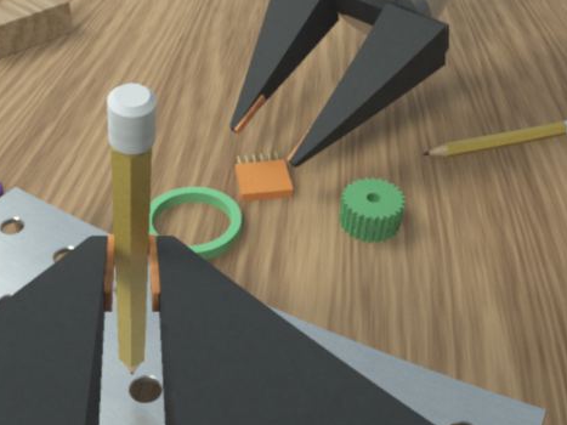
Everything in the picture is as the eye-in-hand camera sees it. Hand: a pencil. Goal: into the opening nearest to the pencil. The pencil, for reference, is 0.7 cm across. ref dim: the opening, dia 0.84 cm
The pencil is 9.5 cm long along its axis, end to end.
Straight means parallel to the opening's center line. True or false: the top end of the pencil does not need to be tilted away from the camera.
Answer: False

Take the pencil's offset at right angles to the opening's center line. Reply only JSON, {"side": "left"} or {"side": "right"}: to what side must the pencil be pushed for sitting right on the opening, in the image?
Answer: {"side": "right"}

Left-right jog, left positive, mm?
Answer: -2.9 mm

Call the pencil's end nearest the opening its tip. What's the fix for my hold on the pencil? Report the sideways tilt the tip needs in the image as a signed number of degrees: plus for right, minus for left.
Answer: 4°

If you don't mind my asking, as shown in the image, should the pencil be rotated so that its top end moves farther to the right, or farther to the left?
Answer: Its top end should move 4° farther to the left.

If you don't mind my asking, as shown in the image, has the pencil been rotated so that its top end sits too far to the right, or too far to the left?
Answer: Its top end sits 4° too far to the right.
